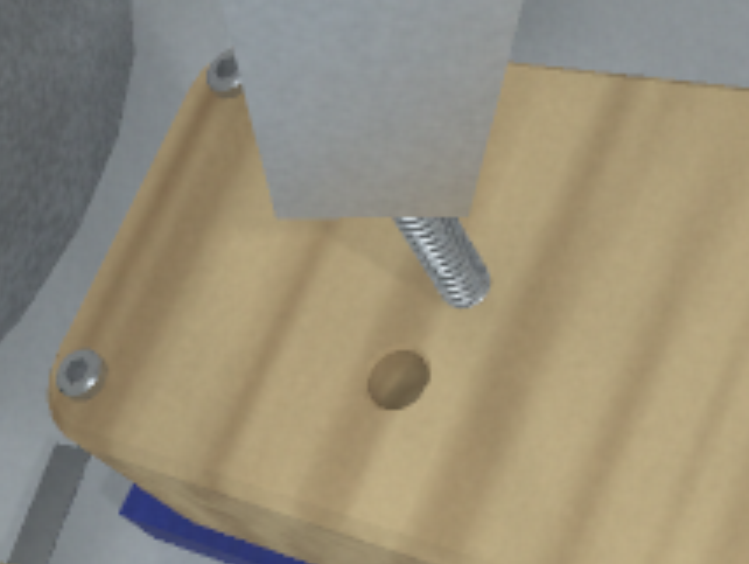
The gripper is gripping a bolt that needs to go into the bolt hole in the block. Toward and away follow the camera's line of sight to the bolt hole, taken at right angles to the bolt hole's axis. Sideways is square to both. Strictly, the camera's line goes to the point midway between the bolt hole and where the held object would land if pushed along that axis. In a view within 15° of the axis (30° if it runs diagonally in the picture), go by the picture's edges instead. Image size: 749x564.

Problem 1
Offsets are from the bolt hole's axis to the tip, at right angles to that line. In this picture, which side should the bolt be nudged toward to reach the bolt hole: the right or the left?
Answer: It should be nudged toward the left.
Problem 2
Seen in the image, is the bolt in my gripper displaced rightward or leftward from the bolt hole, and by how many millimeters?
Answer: Rightward, 8.3 mm
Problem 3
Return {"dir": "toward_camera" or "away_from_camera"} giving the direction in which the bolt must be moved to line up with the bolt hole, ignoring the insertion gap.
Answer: {"dir": "toward_camera"}
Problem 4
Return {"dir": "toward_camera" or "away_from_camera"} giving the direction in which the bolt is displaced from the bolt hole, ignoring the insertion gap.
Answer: {"dir": "away_from_camera"}
